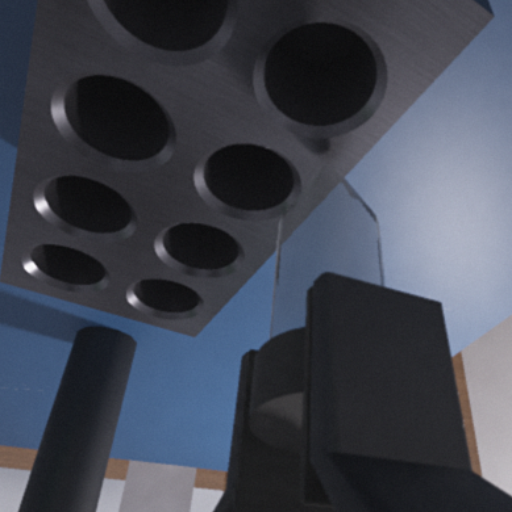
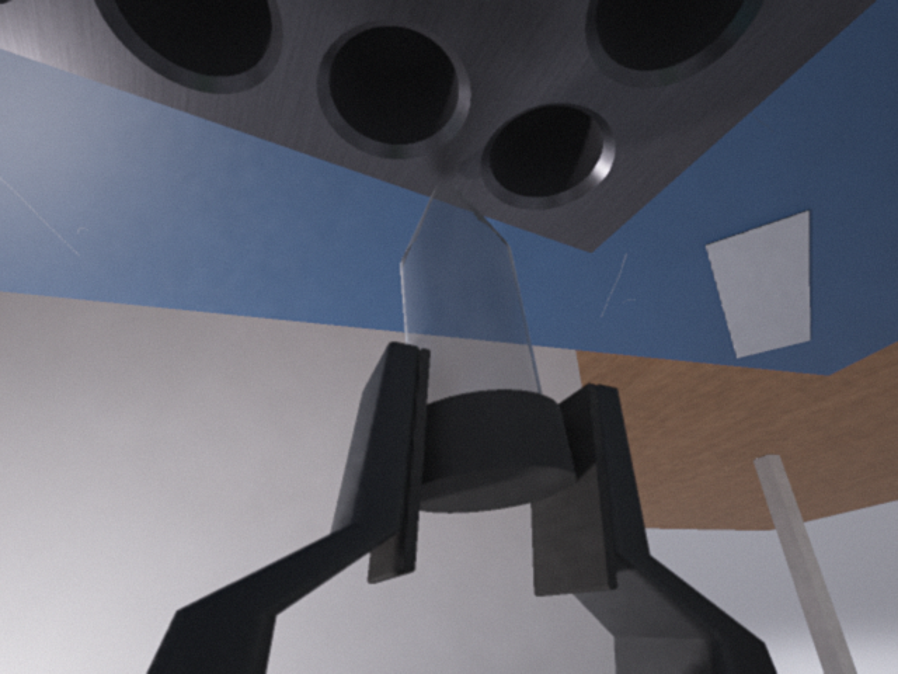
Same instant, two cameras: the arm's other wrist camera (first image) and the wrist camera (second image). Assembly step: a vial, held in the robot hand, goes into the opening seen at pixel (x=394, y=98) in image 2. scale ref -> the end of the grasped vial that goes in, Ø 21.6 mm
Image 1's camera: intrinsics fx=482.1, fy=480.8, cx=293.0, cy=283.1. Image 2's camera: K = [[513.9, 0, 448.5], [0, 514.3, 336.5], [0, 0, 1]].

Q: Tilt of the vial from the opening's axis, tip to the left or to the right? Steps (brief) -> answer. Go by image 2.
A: Tip at [446, 192]
50 mm back along its center line: [478, 413]
If it were straight, that would be at [453, 415]
The difference has a component of 24.5 px to the right
At about 6.16 px/mm, that's 24.5 / 6.16 = 4.0 mm
Its rear end leans asin(4.0 / 50) = 5° that way, so its tip points to the left
So: Left
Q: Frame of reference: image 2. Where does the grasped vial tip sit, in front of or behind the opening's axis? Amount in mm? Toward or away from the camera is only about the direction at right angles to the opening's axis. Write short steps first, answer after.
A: Image 2: tip at [446, 192], opening at [394, 98]
Image 1: tip at [328, 174], opening at [248, 185]
Let g be the gap along the axis, d the offset away from image 2's camera, and s the offset to the right in image 2
s ≈ 10.0 mm
In image 2 it looks 17.0 mm out along the axis: 0.57 g + 0.82 d - 0.07 s = 17.0
In image 1 it looks -5.3 mm out along the axis: 0.71 g - 0.04 d - 0.71 s = -5.3
Solving: g = 3.6 mm, d = 19.1 mm
So: 19.1 mm behind
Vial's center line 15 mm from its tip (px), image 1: [328, 218]
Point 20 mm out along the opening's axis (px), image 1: [240, 245]
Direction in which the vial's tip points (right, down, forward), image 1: [0.04, -0.78, 0.62]
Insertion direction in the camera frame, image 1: [0.04, -0.83, 0.56]
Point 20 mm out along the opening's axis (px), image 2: [391, 176]
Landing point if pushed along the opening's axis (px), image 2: [445, 180]
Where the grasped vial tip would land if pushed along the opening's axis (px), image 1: [328, 164]
